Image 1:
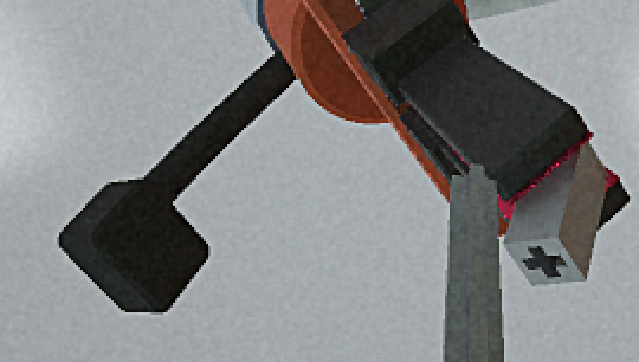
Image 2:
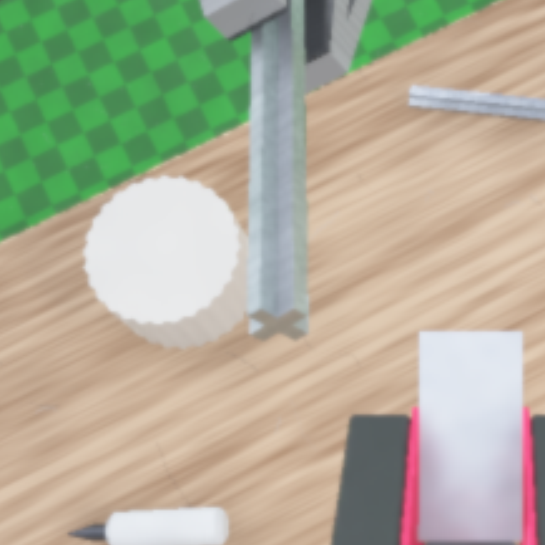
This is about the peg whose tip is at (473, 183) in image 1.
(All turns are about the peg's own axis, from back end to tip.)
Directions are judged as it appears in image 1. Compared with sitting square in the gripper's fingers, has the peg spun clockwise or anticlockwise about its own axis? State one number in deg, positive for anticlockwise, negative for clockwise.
-9
